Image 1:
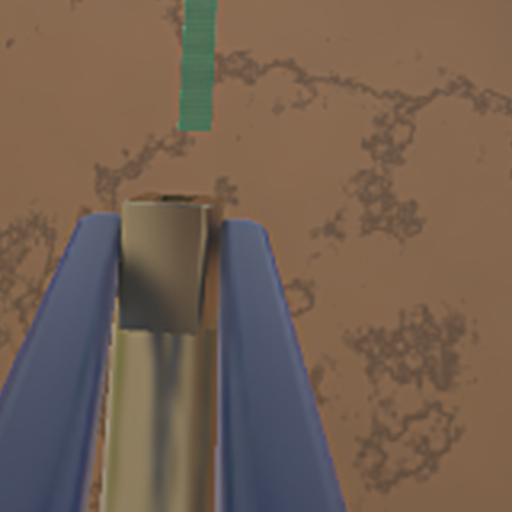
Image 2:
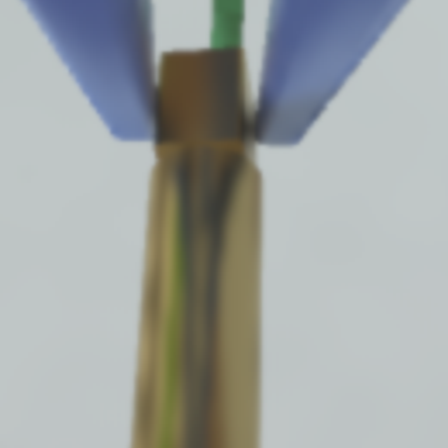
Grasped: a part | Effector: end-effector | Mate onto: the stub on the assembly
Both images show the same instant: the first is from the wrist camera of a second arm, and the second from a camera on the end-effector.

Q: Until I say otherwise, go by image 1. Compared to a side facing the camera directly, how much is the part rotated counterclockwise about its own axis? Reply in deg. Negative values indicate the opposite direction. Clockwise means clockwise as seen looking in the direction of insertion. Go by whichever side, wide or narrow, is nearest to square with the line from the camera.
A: 9
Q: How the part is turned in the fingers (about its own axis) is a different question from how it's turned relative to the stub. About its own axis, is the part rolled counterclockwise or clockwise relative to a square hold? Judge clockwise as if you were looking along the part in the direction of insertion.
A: counterclockwise
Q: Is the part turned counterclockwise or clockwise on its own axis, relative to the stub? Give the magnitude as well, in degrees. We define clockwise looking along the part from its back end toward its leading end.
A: 9° counterclockwise
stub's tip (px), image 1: x=194, y=128
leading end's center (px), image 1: x=175, y=198
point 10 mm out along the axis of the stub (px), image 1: x=190, y=221
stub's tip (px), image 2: x=226, y=36
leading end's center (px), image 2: x=210, y=87
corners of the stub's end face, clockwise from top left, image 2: x=211, y=12, x=244, y=13, x=241, y=59, x=210, y=58
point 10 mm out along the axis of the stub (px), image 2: x=225, y=104
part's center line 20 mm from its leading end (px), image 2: x=204, y=236
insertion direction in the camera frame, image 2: [0.01, -0.75, 0.66]
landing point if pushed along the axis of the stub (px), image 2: x=211, y=36
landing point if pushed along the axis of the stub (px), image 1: x=179, y=128
